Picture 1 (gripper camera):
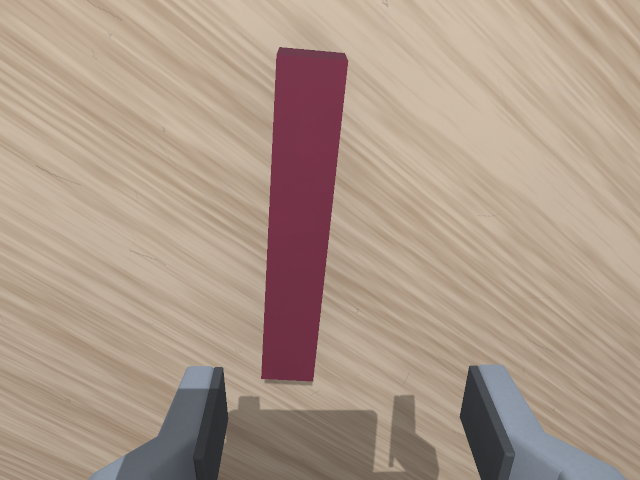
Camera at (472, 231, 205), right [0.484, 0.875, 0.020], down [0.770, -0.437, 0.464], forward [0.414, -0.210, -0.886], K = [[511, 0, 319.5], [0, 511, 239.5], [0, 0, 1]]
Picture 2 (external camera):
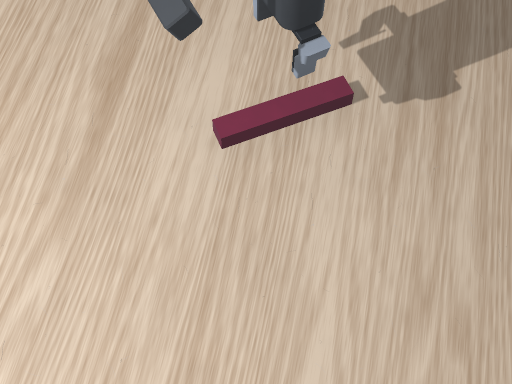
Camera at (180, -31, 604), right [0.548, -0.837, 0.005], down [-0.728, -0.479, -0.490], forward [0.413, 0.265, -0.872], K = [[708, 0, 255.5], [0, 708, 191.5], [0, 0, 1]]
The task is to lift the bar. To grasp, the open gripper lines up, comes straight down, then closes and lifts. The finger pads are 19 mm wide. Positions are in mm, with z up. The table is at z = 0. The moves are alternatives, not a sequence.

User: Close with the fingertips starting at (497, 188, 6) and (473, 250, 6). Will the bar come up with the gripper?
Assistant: No

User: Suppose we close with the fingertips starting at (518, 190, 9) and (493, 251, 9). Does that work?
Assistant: No.

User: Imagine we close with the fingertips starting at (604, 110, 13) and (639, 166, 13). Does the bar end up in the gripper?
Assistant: Yes

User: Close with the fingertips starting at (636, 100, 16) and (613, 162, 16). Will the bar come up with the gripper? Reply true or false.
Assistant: false

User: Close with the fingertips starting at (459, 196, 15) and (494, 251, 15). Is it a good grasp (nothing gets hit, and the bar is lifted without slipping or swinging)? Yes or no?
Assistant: No

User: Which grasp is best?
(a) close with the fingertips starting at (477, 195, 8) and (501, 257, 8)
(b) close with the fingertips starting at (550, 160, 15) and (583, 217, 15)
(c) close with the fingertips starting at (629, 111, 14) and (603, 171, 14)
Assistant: (b)

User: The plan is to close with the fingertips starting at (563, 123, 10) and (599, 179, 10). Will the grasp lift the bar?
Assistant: Yes.

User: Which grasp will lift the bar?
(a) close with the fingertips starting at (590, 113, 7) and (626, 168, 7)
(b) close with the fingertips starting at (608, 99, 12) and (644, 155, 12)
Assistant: (a)
